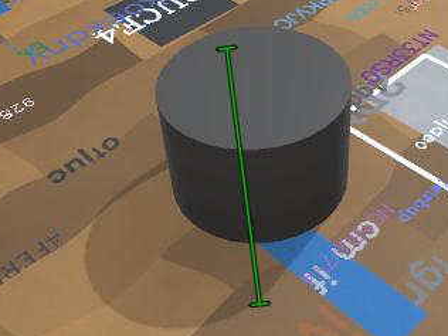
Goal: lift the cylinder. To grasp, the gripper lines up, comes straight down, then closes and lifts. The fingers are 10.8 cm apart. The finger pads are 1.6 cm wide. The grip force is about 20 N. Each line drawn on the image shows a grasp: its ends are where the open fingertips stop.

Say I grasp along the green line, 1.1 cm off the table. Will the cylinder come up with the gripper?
Yes.
